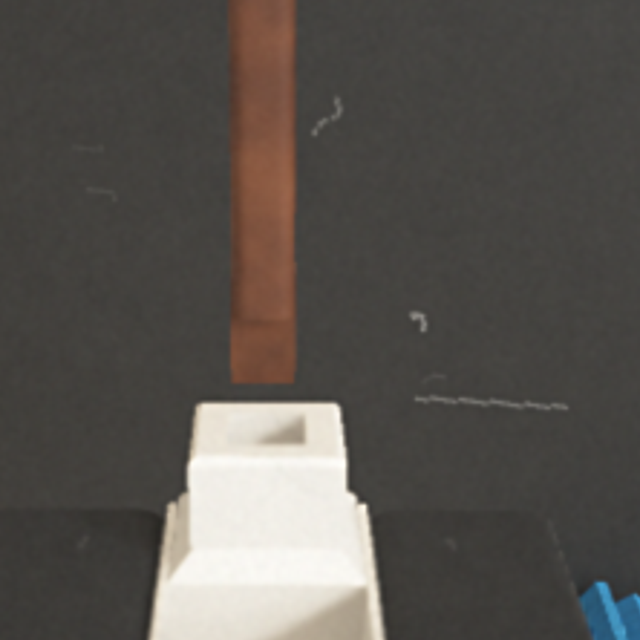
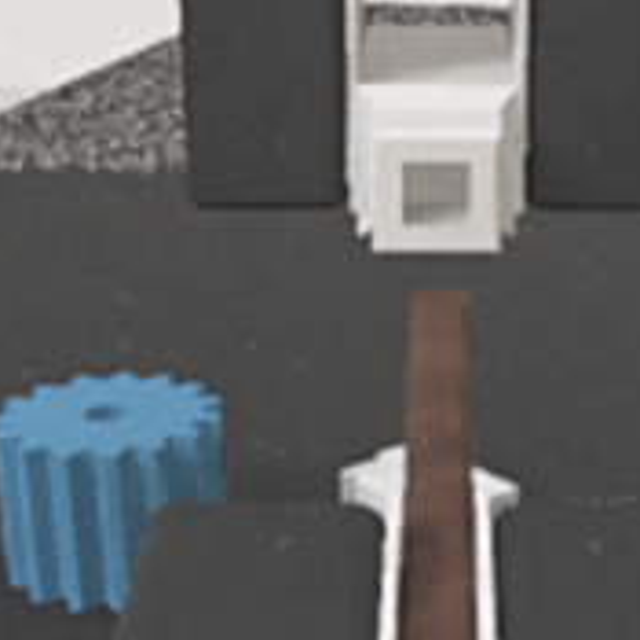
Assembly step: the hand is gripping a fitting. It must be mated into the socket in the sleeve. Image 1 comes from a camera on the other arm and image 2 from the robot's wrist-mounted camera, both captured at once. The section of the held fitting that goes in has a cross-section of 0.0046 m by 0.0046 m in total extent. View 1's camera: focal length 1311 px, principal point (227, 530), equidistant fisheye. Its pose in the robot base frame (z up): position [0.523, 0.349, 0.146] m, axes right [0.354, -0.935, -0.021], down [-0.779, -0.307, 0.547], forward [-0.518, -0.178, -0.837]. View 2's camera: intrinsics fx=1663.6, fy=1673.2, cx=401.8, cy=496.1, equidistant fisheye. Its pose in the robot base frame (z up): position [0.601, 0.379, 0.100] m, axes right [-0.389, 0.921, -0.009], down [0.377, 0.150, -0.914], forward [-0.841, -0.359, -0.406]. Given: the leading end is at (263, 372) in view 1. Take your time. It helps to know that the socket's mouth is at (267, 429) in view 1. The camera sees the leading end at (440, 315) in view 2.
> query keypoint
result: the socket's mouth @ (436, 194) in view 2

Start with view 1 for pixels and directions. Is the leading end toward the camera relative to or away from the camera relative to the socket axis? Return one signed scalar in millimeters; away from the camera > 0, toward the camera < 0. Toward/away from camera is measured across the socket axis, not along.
+10.2
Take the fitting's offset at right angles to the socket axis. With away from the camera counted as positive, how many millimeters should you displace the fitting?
-10.2 mm
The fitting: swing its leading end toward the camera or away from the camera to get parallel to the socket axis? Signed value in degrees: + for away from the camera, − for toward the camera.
-0.4
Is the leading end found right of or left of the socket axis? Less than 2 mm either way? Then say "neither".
neither
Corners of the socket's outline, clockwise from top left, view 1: (229, 413), (305, 414), (307, 445), (227, 444)
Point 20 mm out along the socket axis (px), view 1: (267, 132)
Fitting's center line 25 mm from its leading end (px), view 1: (261, 33)
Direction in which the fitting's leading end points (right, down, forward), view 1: [0.01, 0.88, 0.47]
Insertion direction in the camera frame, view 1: [0.01, 0.88, 0.47]
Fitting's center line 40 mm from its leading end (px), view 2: (438, 582)
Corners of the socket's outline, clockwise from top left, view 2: (402, 162), (470, 162), (469, 226), (402, 225)
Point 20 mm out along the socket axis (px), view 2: (434, 292)
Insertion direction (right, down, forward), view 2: [0.02, -0.49, 0.87]
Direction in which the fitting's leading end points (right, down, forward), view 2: [0.02, -0.48, 0.87]
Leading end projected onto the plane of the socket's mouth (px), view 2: (440, 315)
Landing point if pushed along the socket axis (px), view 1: (263, 374)
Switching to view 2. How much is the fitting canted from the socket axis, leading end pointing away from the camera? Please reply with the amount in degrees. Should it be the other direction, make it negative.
+0.4
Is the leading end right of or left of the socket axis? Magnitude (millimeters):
Right, 0.4 mm
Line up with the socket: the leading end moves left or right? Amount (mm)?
Left, 0.4 mm
